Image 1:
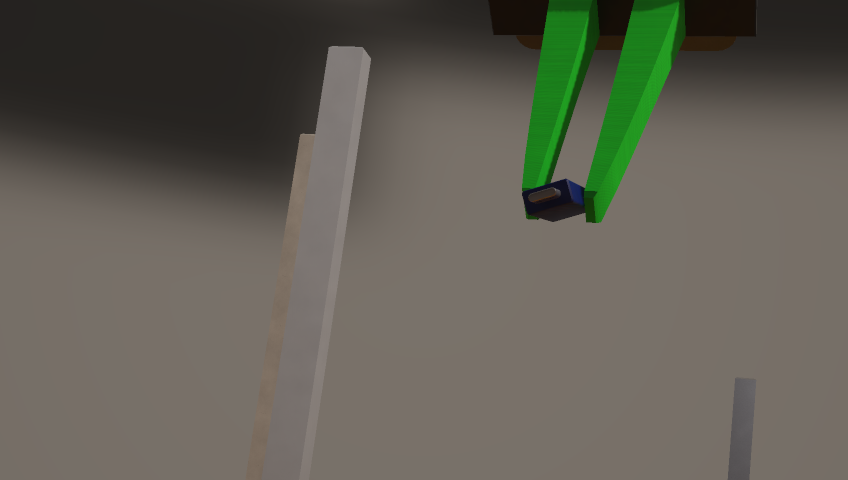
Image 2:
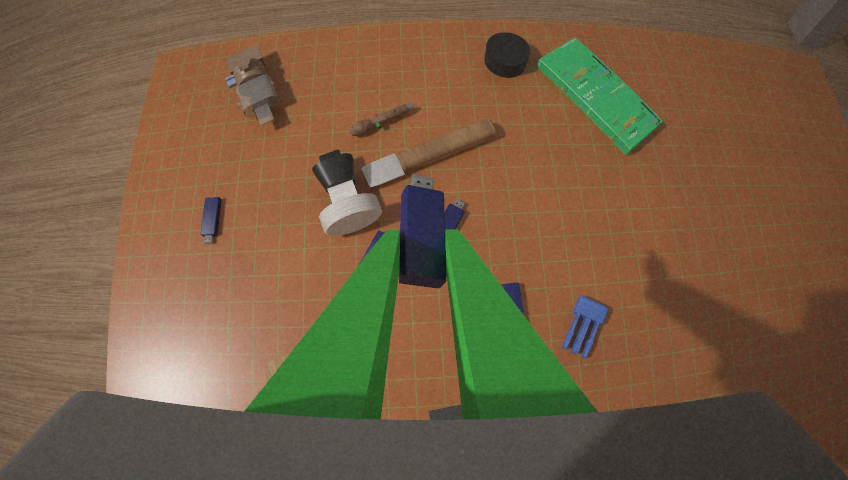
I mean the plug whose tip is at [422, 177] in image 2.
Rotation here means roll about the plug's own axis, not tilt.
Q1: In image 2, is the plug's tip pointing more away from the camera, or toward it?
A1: away
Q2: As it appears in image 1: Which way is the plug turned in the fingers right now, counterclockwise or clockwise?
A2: counterclockwise
